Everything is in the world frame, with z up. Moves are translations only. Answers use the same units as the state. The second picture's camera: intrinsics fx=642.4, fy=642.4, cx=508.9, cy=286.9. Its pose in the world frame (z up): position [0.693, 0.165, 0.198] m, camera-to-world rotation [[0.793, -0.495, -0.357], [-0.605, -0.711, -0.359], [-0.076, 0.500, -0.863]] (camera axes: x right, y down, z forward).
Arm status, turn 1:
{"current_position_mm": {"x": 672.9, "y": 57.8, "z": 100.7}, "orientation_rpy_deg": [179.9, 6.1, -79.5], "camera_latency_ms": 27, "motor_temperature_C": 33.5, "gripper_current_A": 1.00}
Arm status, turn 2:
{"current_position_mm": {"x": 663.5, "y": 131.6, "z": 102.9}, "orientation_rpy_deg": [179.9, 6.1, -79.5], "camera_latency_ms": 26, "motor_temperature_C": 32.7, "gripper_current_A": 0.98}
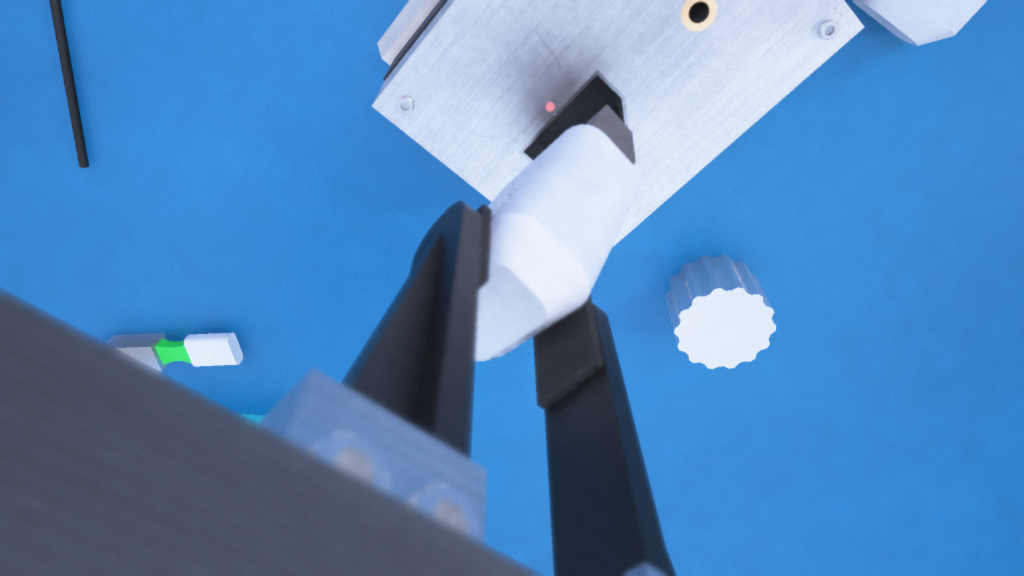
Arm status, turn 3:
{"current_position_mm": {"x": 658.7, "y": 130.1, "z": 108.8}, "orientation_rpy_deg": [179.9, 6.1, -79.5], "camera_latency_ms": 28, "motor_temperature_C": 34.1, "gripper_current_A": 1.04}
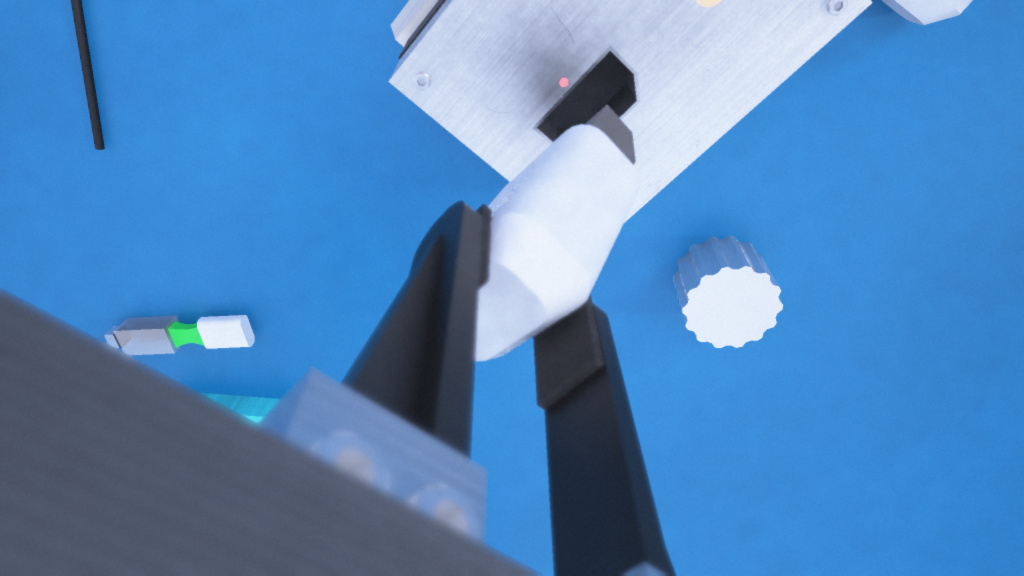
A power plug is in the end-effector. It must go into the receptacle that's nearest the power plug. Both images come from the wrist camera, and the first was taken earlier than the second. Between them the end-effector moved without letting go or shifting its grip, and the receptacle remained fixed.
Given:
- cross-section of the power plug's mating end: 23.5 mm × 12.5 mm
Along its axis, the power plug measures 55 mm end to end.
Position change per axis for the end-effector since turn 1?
{"x": -14.2, "y": 72.3, "z": 8.1}
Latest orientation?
[179.9, 6.1, -79.5]
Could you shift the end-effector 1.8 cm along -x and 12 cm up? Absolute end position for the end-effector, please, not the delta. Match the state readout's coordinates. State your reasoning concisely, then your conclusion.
Now at {"x": 658.7, "y": 130.1, "z": 108.8}
Move by {"x": -18.0, "y": 0.0, "z": 120.0}
x: 658.7 - 18.0 = 640.7
y: 130.1 + 0.0 = 130.1
z: 108.8 + 120.0 = 228.8
Answer: {"x": 640.7, "y": 130.1, "z": 228.8}
